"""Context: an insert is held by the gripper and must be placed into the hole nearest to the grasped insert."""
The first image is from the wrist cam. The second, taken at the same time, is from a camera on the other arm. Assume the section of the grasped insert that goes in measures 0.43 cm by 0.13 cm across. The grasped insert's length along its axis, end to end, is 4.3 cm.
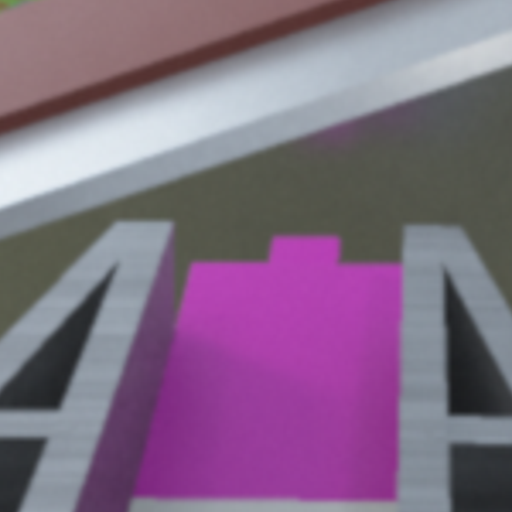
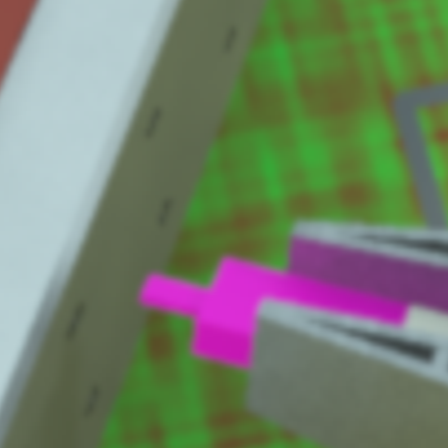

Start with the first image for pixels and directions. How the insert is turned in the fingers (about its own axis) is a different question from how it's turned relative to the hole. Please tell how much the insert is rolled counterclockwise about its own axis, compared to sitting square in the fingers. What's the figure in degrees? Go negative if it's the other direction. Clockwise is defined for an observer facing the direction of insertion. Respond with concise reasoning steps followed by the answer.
Across its tip, its midline runs from (273,245) to (339,246)
Square in the fingers, that would run from (273,245) to (339,246)
So it's rolled about 0°
=> 0
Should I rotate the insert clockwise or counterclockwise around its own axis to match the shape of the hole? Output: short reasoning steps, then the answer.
Across its tip, its midline runs from (273,245) to (339,246)
Matched to the hole, that would run from (275,256) to (337,235)
So it's rolled about 21° clockwise
=> Counterclockwise
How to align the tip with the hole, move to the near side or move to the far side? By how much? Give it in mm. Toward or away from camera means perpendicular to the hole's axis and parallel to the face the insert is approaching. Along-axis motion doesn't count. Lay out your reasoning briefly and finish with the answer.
The first image: tip at (306,245), hole at (305,297)
The second image: tip at (145,288), hole at (75,321)
Let g be the gap along the axis, d the offset away from the first image's camera, and s the offset to the right in the first image
s ≈ -0.4 mm
In the first image it looks -3.3 mm out along the axis: 0.46 g + 0.89 d = -3.3
In the second image it looks 7.7 mm out along the axis: 0.97 g + 0.14 d + 0.18 s = 7.7
Solving: g = 9.2 mm, d = -8.5 mm
=> Far side, 8.5 mm
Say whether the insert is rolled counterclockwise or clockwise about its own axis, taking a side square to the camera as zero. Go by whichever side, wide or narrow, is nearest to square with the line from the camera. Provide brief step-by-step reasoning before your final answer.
Across its tip, its midline runs from (273,245) to (339,246)
Square to the camera, that would run from (273,241) to (338,249)
So it's rolled about 7° counterclockwise
=> Counterclockwise
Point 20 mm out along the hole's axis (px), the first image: (283,450)
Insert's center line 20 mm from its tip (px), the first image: (285,404)
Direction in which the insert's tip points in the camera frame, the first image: [-0.01, -0.26, 0.96]
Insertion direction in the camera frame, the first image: [0.00, -0.26, 0.96]
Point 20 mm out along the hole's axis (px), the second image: (217,359)
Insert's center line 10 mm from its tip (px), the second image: (218,307)
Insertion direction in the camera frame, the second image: [-0.96, -0.25, 0.15]
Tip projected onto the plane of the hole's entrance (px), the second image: (79,270)
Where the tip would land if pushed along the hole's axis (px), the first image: (315,187)
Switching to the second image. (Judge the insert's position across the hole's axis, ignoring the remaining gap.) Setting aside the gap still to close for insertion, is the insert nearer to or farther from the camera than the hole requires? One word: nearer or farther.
nearer
